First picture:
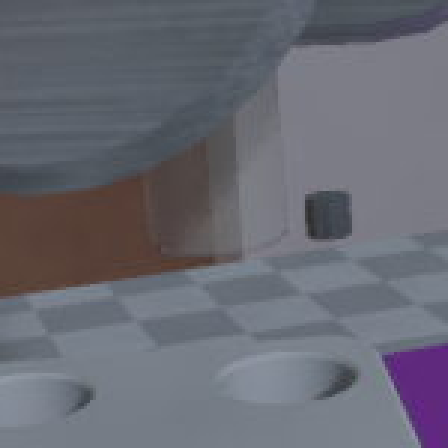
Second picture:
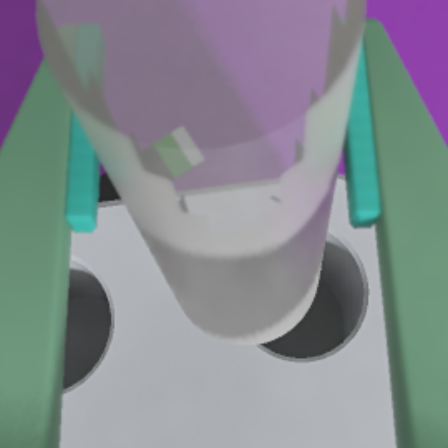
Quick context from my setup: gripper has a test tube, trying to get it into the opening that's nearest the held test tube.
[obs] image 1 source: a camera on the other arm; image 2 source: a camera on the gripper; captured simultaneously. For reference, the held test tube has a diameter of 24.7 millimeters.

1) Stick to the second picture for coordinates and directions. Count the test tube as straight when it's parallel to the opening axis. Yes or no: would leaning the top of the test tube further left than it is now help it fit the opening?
no
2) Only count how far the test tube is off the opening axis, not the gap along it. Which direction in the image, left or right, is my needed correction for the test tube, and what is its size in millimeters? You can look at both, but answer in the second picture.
Right, 10 mm
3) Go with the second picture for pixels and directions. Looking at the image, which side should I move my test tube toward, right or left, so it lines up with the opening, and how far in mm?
Right, 10 mm
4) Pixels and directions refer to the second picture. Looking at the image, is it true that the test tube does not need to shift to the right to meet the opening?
No
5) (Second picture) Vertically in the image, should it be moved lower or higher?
Higher
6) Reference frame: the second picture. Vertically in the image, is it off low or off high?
Low
